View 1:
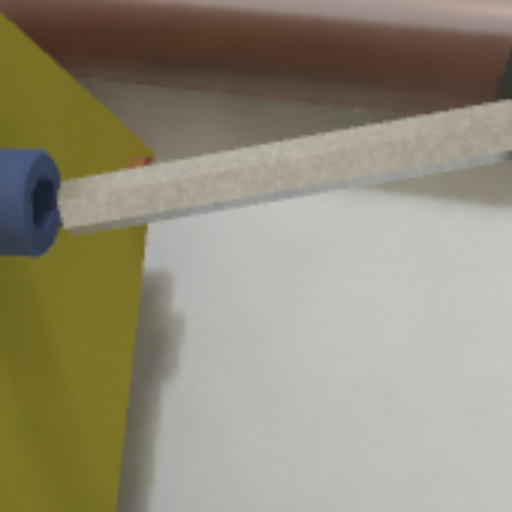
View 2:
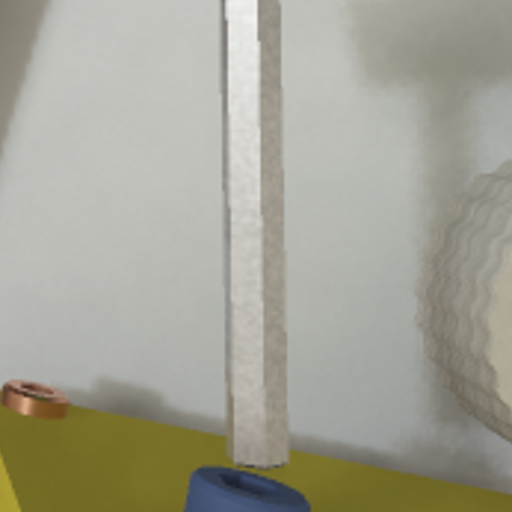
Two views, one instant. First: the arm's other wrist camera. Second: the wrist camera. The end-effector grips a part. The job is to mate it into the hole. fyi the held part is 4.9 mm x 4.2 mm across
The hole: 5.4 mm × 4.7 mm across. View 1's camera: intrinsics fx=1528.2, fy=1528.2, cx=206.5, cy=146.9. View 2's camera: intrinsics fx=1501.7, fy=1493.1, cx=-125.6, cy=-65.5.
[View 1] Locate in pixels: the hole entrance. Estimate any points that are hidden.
[43, 203]
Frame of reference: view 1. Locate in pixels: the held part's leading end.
[64, 209]
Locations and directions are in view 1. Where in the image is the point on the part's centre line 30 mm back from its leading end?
[410, 147]
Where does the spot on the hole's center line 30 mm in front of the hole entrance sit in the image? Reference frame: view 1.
[391, 213]
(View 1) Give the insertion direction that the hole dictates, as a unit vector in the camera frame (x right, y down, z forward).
[-0.96, -0.02, 0.29]
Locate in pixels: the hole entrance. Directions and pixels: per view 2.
[251, 485]
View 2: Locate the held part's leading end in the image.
[257, 462]
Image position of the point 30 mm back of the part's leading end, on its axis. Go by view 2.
[251, 79]
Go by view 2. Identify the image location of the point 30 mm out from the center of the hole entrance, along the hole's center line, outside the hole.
[321, 107]
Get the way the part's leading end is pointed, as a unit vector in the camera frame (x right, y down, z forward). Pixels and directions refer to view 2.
[0.00, 1.00, -0.07]
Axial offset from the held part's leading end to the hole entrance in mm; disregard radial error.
1.7 mm
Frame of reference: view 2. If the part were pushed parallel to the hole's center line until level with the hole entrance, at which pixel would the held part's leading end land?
[253, 483]
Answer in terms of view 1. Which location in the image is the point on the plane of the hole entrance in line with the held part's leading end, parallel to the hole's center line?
[45, 208]
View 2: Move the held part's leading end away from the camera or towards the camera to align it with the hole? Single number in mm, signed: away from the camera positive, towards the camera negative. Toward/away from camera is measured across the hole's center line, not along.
-0.7
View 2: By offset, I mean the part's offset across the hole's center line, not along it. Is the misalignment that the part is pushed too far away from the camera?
Yes
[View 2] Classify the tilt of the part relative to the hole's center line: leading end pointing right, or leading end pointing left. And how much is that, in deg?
Right, 11°
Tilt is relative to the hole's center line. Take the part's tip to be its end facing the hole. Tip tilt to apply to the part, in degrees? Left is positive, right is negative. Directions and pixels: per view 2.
+11°
